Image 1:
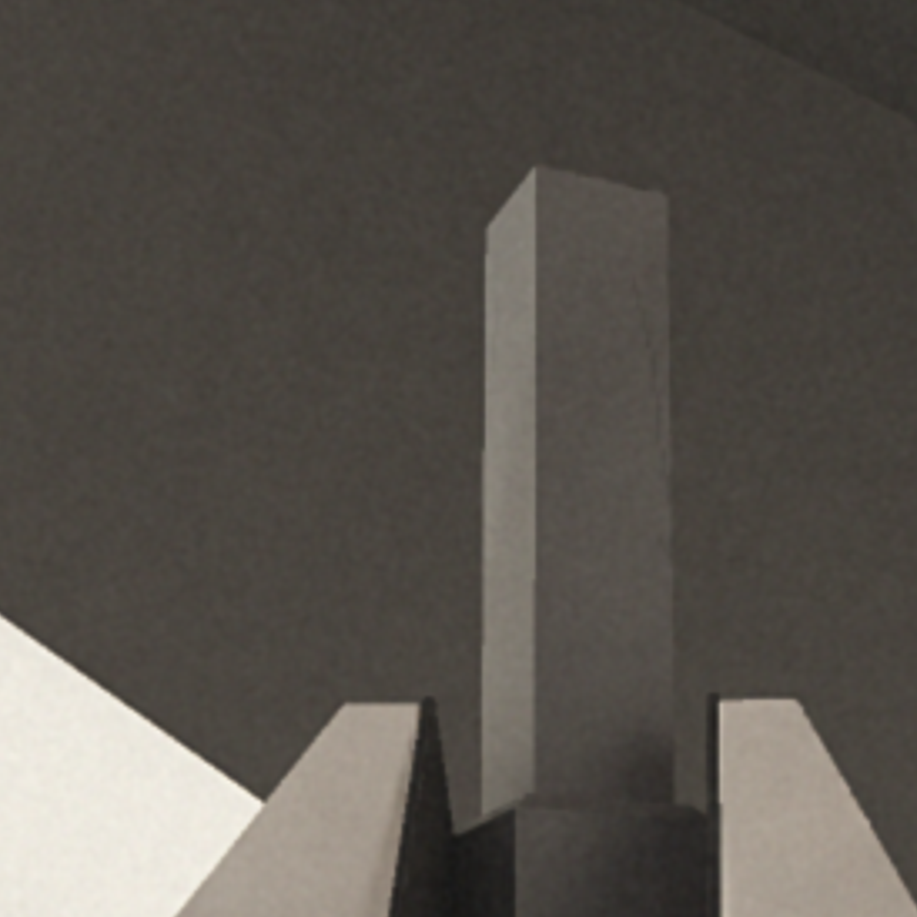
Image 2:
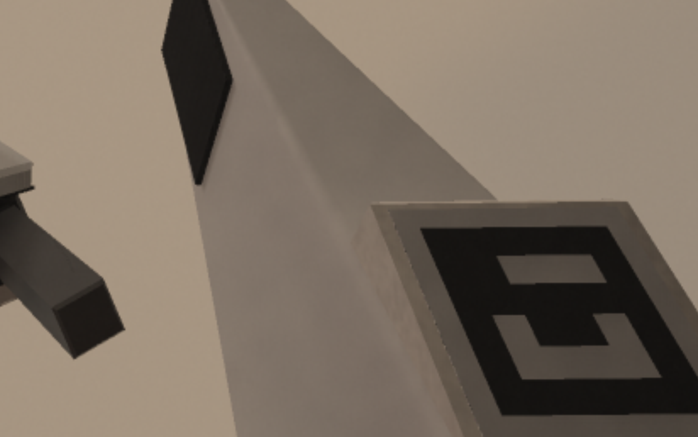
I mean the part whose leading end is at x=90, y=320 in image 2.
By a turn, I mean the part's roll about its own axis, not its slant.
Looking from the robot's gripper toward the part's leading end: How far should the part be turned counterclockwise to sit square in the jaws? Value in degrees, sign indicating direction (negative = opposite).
+27
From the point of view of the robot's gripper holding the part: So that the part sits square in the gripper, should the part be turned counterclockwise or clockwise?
counterclockwise
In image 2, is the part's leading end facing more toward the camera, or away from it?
toward
